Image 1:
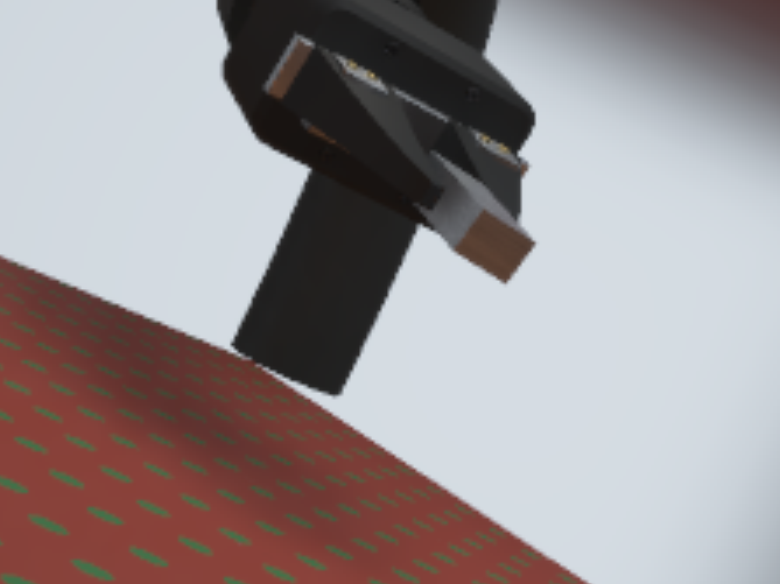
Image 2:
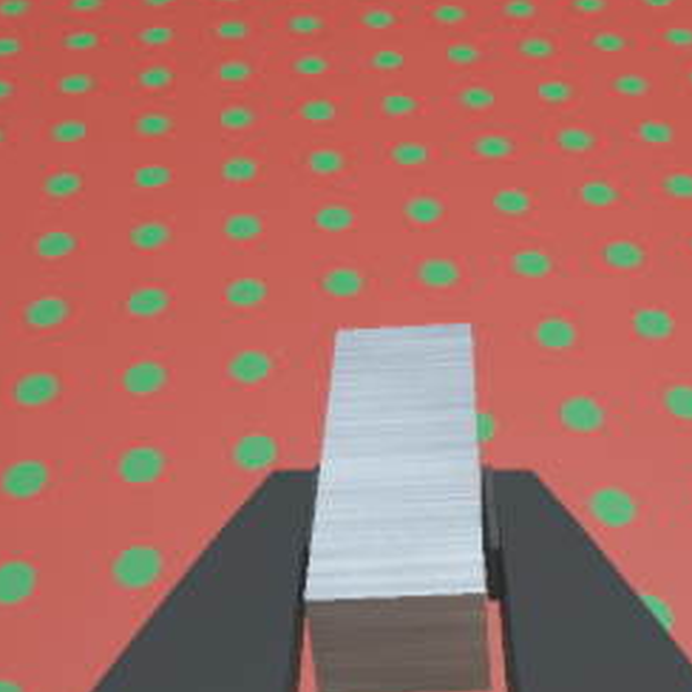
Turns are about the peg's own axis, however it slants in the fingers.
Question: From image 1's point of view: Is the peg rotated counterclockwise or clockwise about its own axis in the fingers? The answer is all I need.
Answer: Clockwise
